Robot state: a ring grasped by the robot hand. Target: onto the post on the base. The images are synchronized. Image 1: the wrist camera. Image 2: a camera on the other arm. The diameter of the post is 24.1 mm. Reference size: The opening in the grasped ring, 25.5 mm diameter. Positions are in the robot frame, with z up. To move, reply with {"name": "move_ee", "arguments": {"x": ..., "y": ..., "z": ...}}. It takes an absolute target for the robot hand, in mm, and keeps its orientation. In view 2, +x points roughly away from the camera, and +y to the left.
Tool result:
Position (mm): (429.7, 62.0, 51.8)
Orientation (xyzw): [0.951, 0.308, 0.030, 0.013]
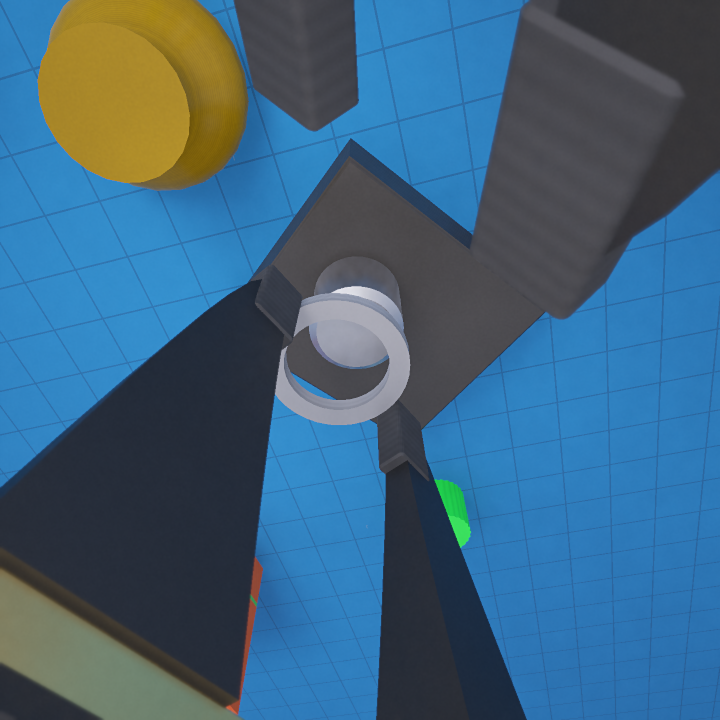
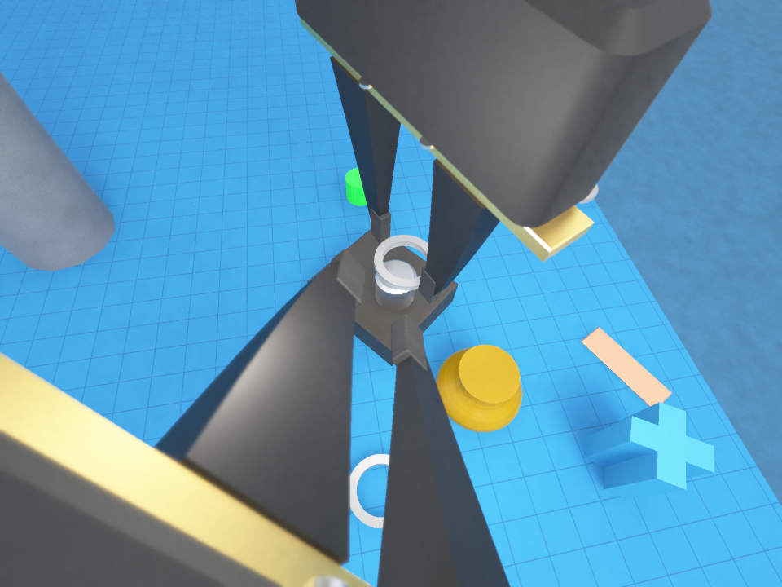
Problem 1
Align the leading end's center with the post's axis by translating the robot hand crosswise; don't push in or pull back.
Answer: {"name": "move_ee", "arguments": {"x": 426.7, "y": 66.7, "z": 51.8}}
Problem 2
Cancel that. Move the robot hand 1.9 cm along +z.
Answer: {"name": "move_ee", "arguments": {"x": 429.7, "y": 62.0, "z": 70.8}}
